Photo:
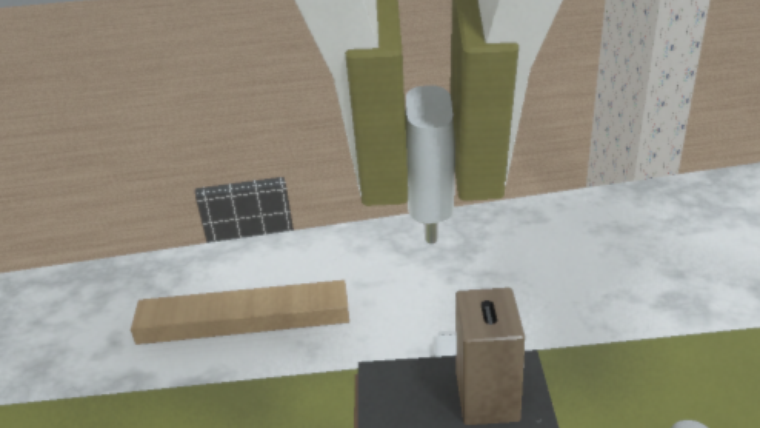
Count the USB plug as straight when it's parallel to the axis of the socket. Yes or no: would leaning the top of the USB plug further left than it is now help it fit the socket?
yes
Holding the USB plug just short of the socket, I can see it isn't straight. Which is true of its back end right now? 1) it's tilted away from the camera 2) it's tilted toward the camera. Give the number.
2
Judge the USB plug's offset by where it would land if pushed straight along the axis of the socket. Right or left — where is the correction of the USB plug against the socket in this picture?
Right
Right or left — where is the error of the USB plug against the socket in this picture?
Left
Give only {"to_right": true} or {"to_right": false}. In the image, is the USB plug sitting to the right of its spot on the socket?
{"to_right": false}
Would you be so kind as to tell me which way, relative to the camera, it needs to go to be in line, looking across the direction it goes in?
Toward the camera
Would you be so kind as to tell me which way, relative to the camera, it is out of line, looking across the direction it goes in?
Away from the camera
